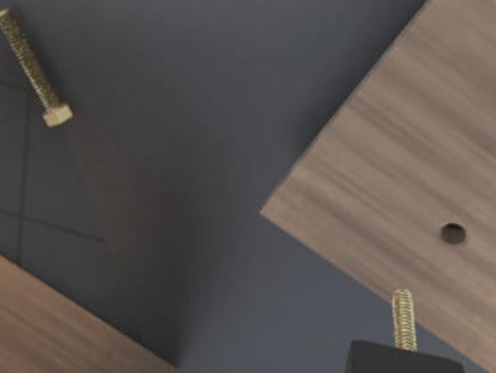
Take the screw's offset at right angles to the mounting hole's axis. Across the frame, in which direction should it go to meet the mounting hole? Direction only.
right
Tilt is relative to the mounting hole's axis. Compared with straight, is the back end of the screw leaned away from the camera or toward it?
Away from the camera
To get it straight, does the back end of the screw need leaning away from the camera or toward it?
Toward the camera
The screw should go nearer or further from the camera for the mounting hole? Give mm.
Further, 0.9 mm.
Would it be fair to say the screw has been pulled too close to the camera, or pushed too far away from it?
pulled
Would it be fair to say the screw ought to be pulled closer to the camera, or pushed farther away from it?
pushed
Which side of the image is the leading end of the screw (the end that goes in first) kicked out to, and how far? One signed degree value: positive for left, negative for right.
11°
